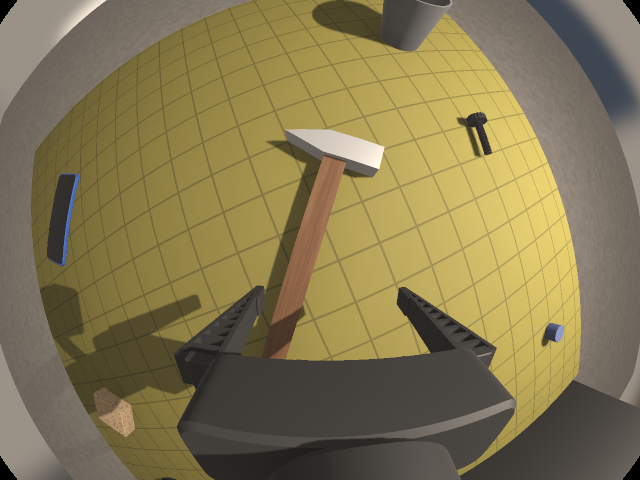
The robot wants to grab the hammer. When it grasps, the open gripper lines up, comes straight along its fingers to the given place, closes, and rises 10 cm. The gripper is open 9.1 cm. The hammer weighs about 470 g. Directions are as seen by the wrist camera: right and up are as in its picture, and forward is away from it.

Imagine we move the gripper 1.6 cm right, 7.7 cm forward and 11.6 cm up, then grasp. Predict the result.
It's held firmly, and lifts cleanly.

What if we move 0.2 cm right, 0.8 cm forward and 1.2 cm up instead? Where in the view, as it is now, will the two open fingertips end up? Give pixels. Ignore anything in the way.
(269, 275) and (397, 276)

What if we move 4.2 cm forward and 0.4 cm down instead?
(275, 287) and (382, 289)

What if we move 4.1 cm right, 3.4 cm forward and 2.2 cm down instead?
(325, 311) and (427, 308)

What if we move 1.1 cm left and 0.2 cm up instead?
(249, 290) and (383, 293)

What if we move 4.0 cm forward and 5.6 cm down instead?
(277, 345) and (379, 345)

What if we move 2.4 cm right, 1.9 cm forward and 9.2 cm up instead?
(302, 166) and (417, 173)

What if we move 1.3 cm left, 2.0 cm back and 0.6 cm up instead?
(236, 291) and (388, 294)

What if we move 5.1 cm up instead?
(263, 218) and (398, 221)
